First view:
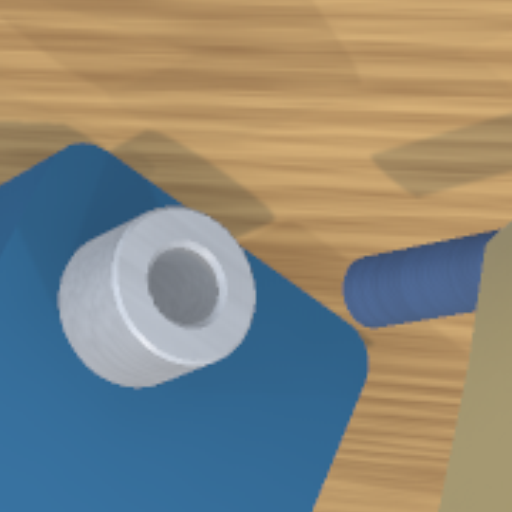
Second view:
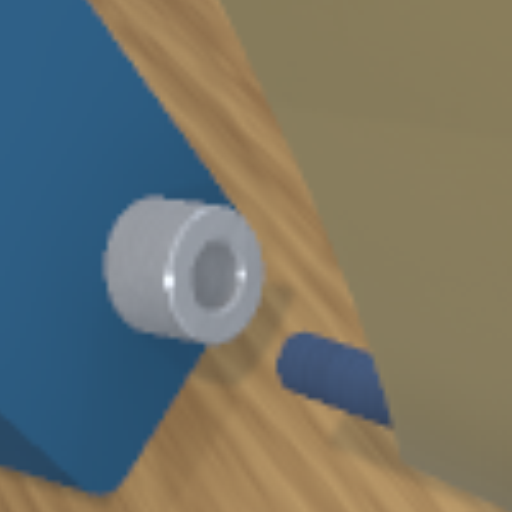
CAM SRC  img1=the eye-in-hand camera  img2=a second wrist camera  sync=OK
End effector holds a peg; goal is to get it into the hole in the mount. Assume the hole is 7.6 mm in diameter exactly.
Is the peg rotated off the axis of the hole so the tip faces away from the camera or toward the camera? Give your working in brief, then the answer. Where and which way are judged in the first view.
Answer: Tip at [370, 292]
10 mm back along its center line: [445, 278]
If it were straight, that would be at [436, 266]
The difference has a component of 3.7 px away from the camera
At about 8.7 px/mm, that's 3.7 / 8.7 = 0.4 mm
Its tail end leans asin(0.4 / 10) = 2° that way, so its tip points toward the camera
Answer: toward
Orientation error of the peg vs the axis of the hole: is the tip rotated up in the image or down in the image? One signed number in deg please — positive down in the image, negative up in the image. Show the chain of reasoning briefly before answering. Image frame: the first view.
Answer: Tip at [370, 292]
10 mm back along its center line: [445, 278]
If it were straight, that would be at [436, 266]
The difference has a component of 14.9 px down in the image
At about 11.37 px/mm, that's 14.9 / 11.37 = 1.3 mm
Its tail end leans asin(1.3 / 10) = 7° that way, so its tip points up in the image
Answer: -7
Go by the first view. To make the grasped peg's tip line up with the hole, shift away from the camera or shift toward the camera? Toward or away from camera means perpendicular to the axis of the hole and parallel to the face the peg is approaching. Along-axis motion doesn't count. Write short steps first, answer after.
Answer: The first view: tip at [370, 292], hole at [187, 284]
The second view: tip at [300, 362], hole at [219, 277]
Let g be the gap along the axis, d the offset away from the first view's camera, and s the offset downward in the first view
s ≈ 7.3 mm
In the first view it looks 14.6 mm out along the axis: 0.56 g + 0.83 d - 0.03 s = 14.6
In the second view it looks 7.3 mm across the axis (down is positive): 0.95 d + 0.32 s = 7.3
Solving: g = 18.7 mm, d = 5.2 mm
Answer: toward
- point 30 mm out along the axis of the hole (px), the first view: [369, 202]
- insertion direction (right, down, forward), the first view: [-0.65, 0.24, 0.72]
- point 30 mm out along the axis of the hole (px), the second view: [421, 311]
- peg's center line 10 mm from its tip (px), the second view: [363, 384]
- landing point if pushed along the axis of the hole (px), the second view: [180, 337]
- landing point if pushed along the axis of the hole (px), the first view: [259, 336]
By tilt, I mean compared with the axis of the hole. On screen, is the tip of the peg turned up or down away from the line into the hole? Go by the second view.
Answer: up
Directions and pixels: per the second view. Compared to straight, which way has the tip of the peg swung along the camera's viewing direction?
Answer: Away from the camera
